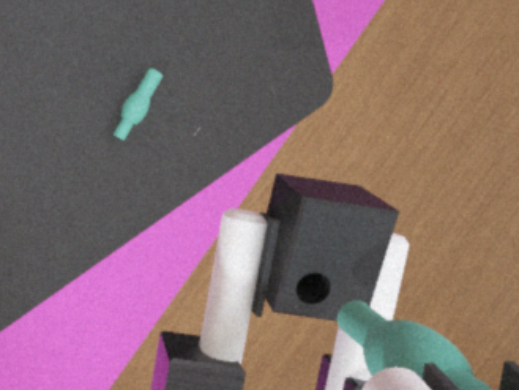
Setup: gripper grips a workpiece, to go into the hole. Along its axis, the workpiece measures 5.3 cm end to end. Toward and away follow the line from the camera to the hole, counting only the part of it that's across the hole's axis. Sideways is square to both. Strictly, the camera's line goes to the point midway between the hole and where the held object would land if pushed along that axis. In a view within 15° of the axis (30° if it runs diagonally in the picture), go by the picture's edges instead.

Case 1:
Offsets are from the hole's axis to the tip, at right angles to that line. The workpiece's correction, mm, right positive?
-3 mm
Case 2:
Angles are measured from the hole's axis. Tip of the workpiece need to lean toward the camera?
No
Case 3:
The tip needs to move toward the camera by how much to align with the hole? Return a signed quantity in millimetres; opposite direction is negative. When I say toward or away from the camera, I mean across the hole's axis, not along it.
6
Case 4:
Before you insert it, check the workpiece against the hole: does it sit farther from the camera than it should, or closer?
Farther
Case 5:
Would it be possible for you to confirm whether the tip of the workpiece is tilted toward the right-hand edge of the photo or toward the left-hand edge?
It is tilted toward the left-hand edge.
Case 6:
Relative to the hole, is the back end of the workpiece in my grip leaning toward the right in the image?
Yes
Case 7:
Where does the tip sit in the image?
(352, 315)
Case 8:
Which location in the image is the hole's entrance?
(313, 288)
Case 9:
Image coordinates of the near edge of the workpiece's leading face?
(344, 305)
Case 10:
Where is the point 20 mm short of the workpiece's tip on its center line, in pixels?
(403, 356)
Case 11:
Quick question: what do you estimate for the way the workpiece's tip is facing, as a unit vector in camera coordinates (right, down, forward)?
[-0.18, -0.30, 0.94]
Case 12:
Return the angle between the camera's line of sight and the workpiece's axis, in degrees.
42 deg
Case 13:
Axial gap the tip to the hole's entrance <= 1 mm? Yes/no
No
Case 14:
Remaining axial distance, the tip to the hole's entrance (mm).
11 mm
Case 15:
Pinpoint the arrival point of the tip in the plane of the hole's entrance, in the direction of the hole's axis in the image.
(336, 297)
